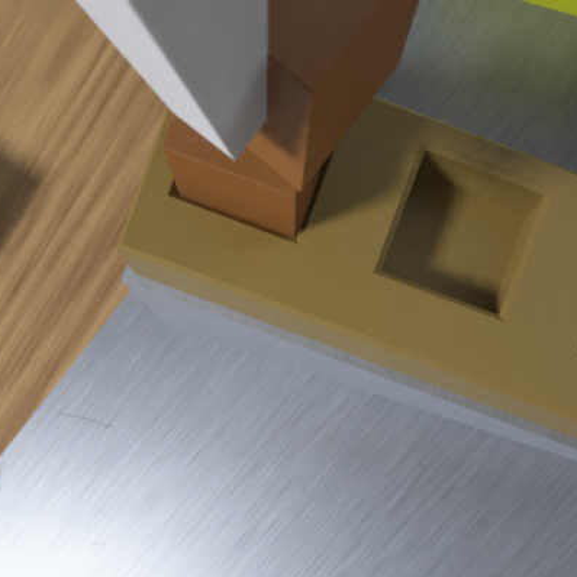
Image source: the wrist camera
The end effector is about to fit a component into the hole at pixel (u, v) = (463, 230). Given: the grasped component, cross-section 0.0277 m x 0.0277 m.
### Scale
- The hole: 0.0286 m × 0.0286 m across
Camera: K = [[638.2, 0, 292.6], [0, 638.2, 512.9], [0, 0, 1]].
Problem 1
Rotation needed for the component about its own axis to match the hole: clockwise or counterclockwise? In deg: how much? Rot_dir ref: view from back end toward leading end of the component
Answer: counterclockwise, 18°
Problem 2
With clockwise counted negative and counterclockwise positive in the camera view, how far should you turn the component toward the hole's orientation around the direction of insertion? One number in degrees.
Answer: +18°
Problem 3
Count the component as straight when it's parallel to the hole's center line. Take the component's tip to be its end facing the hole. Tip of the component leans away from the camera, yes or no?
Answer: Yes
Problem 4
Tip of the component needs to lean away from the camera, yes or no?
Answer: No
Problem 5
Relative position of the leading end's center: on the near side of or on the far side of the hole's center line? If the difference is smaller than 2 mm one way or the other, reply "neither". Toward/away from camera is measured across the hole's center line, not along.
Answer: far side
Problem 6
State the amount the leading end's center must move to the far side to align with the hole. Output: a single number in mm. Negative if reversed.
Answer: -2.8
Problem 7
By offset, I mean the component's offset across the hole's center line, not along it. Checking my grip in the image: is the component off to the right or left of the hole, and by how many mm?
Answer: Left, 41.3 mm
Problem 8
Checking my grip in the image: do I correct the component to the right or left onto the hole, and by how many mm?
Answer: Right, 41.3 mm
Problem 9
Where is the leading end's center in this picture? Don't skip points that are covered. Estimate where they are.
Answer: (287, 76)
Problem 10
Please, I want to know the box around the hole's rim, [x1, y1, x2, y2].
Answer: [381, 146, 546, 313]
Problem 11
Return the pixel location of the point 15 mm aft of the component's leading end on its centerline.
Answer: (290, 16)
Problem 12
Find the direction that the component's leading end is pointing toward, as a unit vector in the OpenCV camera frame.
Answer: [-0.04, -0.08, 1.00]
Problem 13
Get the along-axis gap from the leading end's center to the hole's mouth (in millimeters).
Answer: 31.1 mm
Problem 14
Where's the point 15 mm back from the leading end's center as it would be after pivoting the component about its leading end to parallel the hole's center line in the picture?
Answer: (286, 12)
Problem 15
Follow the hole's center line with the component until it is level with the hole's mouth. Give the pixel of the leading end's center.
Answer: (289, 167)
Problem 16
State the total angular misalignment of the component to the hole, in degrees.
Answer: 3°
